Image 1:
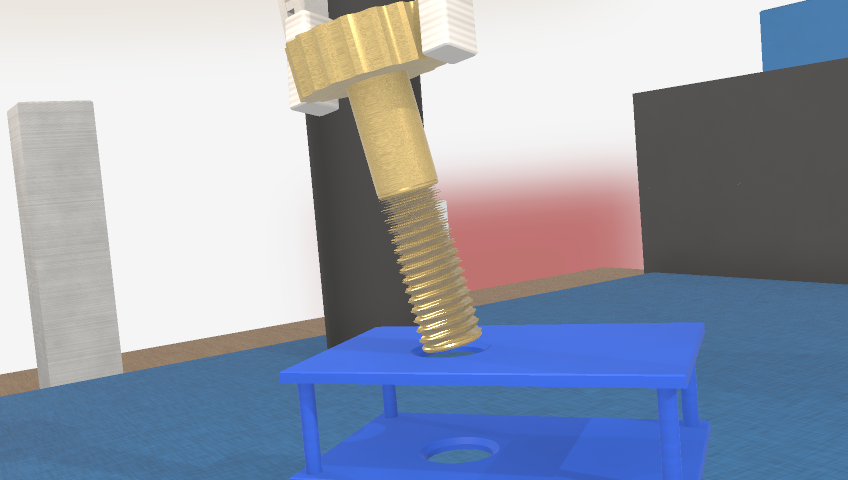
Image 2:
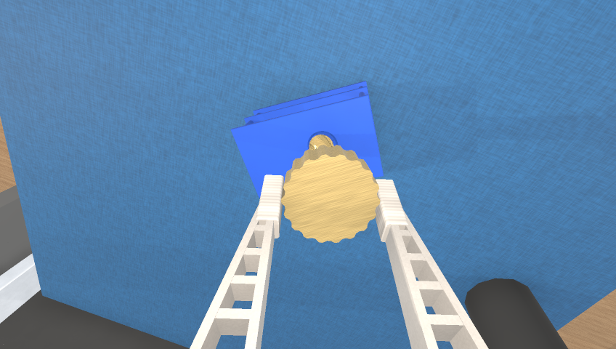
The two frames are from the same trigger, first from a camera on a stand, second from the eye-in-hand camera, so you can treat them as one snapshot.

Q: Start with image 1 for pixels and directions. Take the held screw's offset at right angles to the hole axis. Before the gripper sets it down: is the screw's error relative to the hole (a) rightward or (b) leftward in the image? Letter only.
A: a

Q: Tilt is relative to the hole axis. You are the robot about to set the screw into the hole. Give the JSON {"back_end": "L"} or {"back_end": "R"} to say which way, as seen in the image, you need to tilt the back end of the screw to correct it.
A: {"back_end": "R"}

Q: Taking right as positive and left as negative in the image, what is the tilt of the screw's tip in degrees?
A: 11°

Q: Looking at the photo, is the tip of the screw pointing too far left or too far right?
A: It's pointing too far right.
